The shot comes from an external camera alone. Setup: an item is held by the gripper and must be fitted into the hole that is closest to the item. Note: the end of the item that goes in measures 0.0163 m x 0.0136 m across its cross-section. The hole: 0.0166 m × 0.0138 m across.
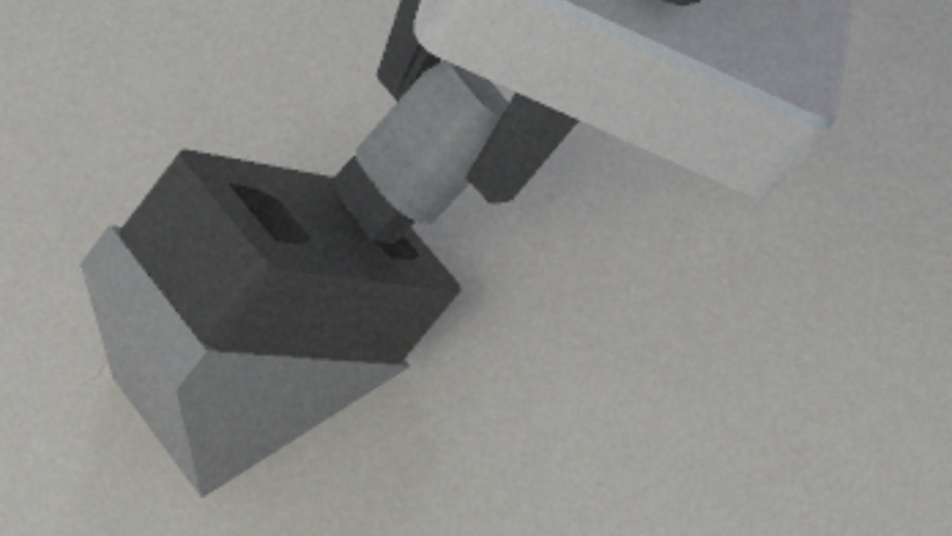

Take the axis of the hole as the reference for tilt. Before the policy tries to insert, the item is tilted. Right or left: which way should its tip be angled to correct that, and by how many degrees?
Right, 3 degrees
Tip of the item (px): (368, 215)
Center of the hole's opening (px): (385, 233)
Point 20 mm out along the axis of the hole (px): (443, 160)
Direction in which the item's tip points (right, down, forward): [-0.65, 0.69, 0.33]
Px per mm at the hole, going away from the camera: 1.6
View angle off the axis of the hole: 71 deg

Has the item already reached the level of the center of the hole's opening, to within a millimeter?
Yes
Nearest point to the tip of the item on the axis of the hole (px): (387, 230)
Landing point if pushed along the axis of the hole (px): (366, 217)
